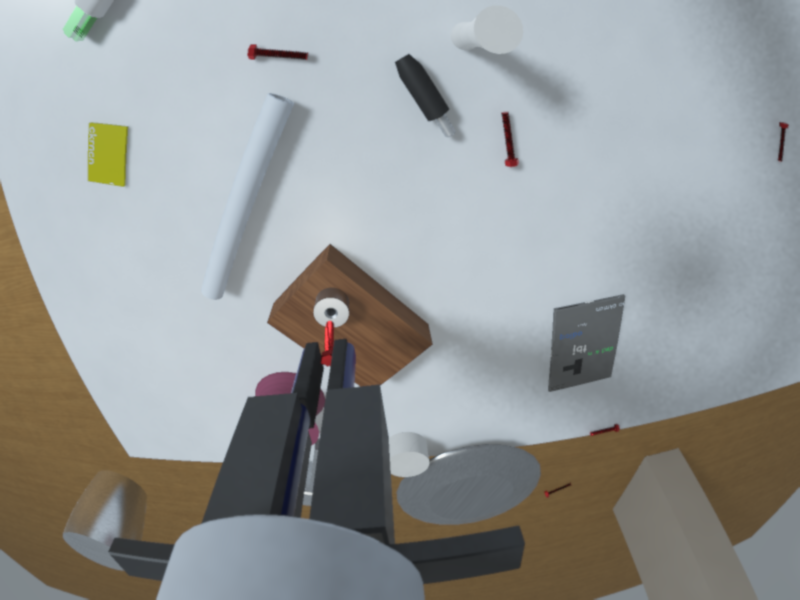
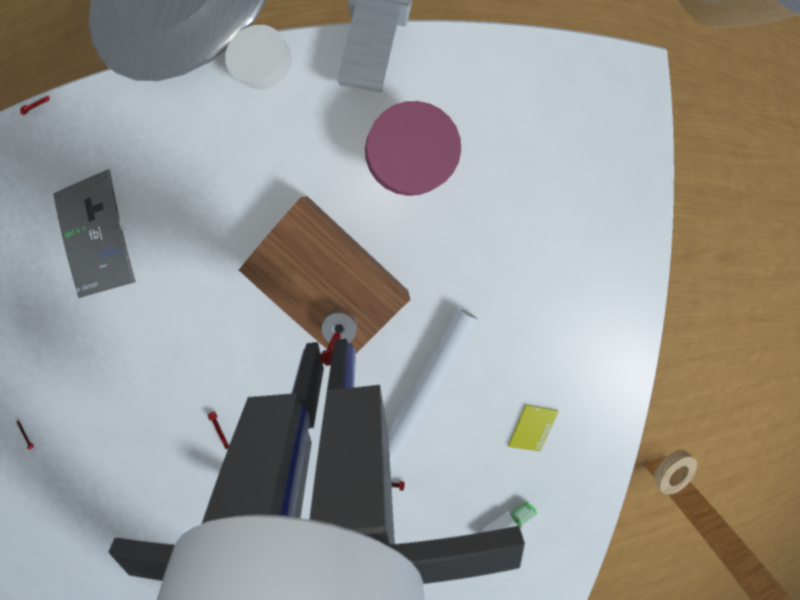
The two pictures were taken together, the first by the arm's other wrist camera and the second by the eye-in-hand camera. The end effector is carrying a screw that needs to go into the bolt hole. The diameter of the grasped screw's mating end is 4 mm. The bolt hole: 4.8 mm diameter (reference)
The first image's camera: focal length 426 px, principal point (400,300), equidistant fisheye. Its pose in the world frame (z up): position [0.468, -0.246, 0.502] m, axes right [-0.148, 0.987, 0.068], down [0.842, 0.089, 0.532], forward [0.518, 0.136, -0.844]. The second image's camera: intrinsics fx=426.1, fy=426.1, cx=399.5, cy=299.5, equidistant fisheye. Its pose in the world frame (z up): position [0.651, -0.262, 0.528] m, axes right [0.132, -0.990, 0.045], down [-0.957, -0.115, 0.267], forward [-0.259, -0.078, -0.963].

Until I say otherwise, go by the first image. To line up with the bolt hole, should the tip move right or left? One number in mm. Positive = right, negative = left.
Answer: -0.1

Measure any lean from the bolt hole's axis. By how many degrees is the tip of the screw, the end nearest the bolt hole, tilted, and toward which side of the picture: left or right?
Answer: 2.4° to the left
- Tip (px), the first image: (330,323)
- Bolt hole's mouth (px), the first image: (331,313)
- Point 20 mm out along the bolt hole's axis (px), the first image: (328,339)
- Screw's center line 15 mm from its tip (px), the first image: (329,344)
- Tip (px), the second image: (336,336)
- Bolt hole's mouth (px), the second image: (338,329)
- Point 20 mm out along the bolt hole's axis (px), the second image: (334,344)
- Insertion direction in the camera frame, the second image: [-0.04, -0.27, 0.96]
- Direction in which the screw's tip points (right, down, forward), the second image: [0.00, -0.27, 0.96]
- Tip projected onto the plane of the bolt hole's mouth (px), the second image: (338,329)
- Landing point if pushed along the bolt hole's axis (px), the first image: (331,313)
